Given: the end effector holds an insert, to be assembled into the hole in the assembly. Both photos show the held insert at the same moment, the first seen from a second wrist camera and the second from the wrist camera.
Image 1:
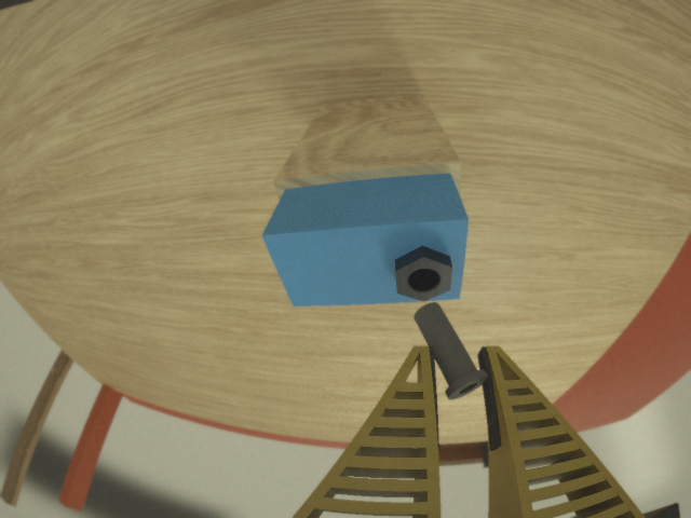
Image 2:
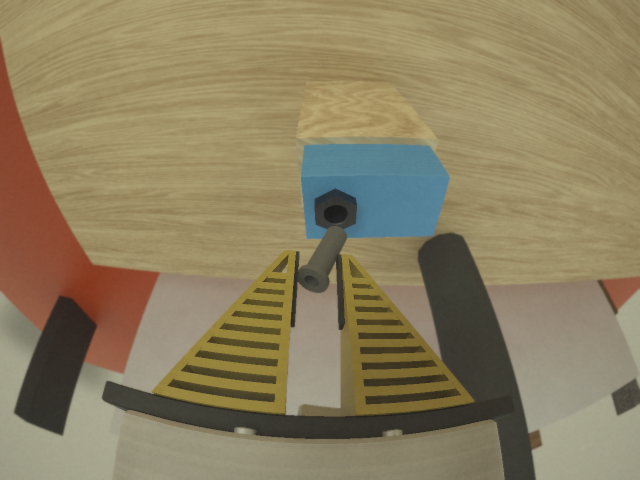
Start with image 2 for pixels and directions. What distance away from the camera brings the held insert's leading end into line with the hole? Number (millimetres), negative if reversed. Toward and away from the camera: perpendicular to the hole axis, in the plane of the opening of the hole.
0.2
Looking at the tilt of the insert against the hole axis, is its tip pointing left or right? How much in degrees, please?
Right, 21 degrees
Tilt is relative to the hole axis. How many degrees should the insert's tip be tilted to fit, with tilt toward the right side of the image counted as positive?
-21°
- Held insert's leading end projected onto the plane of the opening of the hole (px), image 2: (335, 214)
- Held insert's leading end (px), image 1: (426, 312)
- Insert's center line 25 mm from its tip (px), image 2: (313, 278)
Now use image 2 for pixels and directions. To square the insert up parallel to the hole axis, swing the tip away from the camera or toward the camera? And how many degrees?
Toward, 6 degrees
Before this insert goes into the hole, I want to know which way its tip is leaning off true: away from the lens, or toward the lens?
Away from the lens
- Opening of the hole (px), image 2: (335, 215)
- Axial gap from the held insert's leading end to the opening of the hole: 12.6 mm
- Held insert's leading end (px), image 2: (337, 234)
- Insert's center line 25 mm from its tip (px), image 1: (466, 384)
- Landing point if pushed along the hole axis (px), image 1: (423, 281)
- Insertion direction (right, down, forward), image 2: [0.00, -0.71, 0.71]
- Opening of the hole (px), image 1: (424, 281)
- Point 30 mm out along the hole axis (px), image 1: (431, 363)
